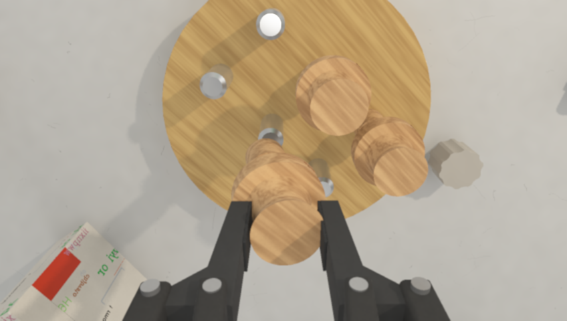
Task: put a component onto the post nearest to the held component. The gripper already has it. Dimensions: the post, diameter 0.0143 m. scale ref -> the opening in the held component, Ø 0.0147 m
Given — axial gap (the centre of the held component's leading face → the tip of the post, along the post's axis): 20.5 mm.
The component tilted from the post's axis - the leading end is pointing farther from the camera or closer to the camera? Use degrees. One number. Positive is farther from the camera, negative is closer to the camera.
3
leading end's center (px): (265, 156)

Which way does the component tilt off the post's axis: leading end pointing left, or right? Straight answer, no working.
left

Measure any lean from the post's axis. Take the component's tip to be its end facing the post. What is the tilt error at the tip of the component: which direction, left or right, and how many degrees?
Left, 8°
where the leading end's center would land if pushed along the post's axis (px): (266, 142)
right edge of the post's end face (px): (279, 142)
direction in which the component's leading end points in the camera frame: [-0.15, -0.36, 0.92]

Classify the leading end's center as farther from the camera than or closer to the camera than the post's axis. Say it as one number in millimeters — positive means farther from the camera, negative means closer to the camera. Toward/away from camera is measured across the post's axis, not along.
0.9
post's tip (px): (270, 141)
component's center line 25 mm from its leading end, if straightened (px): (262, 179)
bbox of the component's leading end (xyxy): [245, 138, 284, 174]
